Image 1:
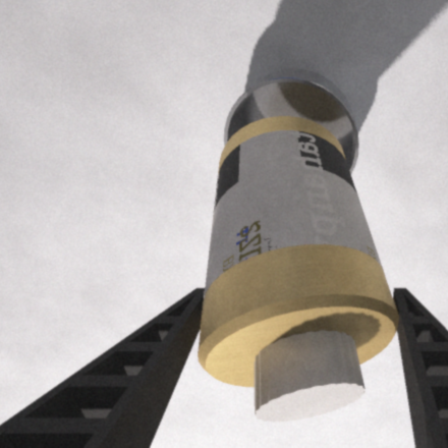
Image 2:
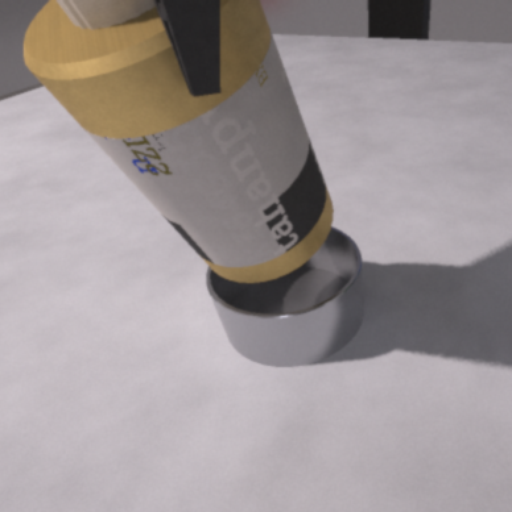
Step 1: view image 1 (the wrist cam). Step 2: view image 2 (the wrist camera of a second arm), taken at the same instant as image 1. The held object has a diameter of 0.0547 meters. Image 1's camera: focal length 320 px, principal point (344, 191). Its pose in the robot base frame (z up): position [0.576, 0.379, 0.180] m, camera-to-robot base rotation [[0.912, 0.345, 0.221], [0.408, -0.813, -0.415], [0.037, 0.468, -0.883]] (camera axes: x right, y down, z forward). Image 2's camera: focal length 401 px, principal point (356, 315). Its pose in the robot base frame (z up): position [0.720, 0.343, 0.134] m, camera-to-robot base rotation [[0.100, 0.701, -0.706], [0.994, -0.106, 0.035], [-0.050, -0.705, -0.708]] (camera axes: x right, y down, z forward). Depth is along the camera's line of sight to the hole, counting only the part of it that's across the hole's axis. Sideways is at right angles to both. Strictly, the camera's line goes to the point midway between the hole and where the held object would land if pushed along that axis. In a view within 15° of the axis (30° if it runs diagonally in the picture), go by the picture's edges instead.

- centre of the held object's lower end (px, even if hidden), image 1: (284, 167)
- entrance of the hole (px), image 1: (292, 147)
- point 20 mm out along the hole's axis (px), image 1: (287, 163)
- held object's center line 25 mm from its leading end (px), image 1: (289, 207)
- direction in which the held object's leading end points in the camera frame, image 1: [-0.20, -0.68, 0.70]
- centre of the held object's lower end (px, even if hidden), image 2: (268, 227)
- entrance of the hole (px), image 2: (284, 262)
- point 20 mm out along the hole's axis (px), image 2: (275, 221)
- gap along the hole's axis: 0.0176 m
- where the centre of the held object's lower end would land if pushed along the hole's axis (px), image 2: (276, 262)
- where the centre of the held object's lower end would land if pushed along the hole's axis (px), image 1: (289, 153)

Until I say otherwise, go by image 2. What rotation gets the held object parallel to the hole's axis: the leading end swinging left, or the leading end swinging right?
left

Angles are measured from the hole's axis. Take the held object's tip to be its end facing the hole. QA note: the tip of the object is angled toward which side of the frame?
Right

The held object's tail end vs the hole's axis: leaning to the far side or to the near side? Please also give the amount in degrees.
near side, 14 degrees

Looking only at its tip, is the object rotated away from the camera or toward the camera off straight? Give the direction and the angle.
Away from the camera, 14°

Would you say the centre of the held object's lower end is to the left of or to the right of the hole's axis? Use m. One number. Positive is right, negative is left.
-0.0032

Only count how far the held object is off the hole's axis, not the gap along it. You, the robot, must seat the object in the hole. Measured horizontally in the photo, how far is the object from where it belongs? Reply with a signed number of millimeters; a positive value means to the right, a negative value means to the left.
-3.2 mm

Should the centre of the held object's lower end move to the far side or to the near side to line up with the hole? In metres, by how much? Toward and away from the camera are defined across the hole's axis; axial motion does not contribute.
near side, 0.0011 m

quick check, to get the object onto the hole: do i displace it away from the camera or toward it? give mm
toward the camera, 1.1 mm

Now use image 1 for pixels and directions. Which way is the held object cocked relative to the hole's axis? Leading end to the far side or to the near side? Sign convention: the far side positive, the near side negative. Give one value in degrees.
-12

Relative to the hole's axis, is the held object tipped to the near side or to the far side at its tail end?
far side
